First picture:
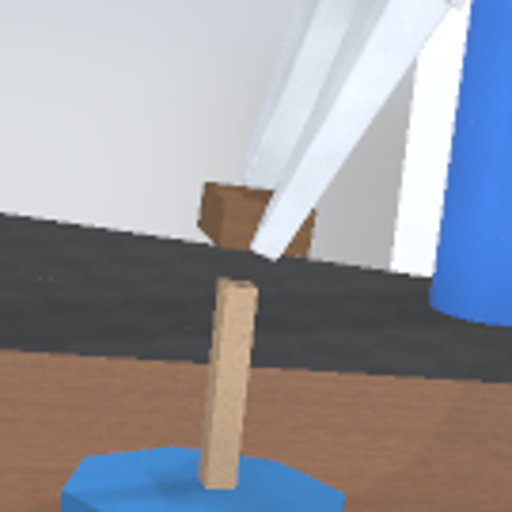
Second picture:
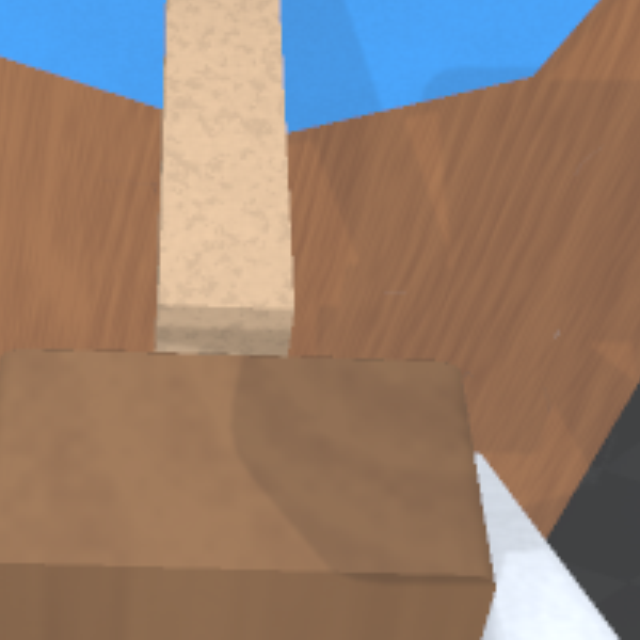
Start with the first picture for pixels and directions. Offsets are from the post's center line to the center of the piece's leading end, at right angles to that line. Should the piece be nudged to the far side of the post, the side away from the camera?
No
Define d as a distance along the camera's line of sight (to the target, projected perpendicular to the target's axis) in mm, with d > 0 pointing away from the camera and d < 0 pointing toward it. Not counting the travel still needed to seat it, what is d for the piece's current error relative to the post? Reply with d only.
1
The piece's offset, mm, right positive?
3 mm
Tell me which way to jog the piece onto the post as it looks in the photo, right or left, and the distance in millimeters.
Left, 3 millimeters
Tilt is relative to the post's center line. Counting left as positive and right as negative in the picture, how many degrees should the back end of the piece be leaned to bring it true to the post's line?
3.3°
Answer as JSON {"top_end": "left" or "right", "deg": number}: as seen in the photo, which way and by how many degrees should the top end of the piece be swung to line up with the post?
{"top_end": "left", "deg": 3.3}
